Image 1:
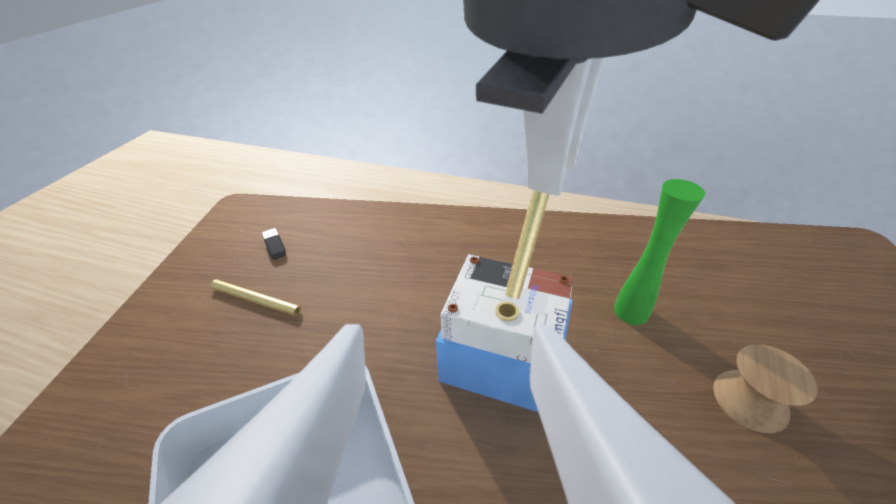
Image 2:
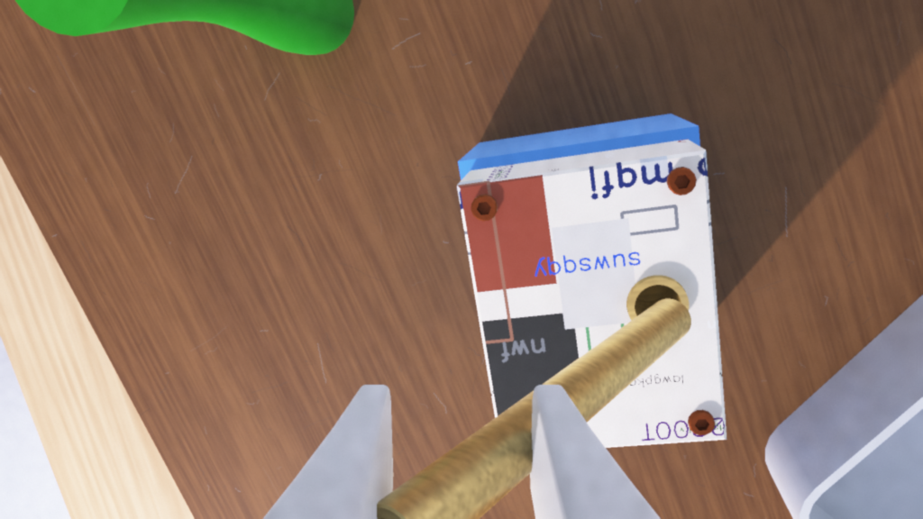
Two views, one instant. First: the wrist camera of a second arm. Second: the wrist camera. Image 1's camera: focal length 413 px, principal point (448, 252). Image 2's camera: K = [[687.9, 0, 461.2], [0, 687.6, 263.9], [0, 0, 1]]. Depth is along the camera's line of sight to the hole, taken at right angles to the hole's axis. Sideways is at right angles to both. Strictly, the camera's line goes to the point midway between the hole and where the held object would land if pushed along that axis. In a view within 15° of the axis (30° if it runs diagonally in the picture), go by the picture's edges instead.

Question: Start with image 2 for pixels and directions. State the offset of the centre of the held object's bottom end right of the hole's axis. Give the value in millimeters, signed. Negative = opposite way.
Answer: 1.4

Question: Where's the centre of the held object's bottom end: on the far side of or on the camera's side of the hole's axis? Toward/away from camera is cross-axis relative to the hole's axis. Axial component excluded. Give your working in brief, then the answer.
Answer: Image 2: tip at (670, 319), hole at (658, 306)
Image 1: tip at (512, 295), hole at (507, 310)
Let g be the gap along the axis, d the offset away from image 2's camera, and s the offset to the right in image 2
s ≈ 1.4 mm
In image 2 it looks 3.1 mm out along the axis: 0.35 g + 0.94 d - 0.01 s = 3.1
In image 1 it looks 7.9 mm out along the axis: 0.65 g - 0.09 d - 0.76 s = 7.9
Solving: g = 13.6 mm, d = -1.7 mm
Answer: Camera's side

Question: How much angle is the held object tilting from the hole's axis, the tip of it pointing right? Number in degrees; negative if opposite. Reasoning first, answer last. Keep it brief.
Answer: Tip at (670, 319)
50 mm back along its center line: (544, 419)
If it were straight, that would be at (726, 454)
The difference has a component of 159.9 px left
At about 7.46 px/mm, that's 159.9 / 7.46 = 21.4 mm
Its back end leans asin(21.4 / 50) = 25° that way, so its tip points right
Answer: 25
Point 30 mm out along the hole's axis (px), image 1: (511, 271)
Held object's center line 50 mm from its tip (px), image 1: (537, 204)
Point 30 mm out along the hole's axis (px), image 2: (679, 362)
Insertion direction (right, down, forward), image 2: [0.14, -0.27, 0.95]
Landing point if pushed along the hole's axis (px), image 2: (661, 297)
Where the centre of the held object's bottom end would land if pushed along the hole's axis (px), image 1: (510, 312)

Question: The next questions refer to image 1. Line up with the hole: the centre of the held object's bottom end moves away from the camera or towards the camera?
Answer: Away

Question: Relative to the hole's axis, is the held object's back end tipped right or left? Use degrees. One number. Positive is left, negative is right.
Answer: -8

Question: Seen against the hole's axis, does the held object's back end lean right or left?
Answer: Right

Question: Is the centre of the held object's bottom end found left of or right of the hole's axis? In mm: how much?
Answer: Right, 1.9 mm
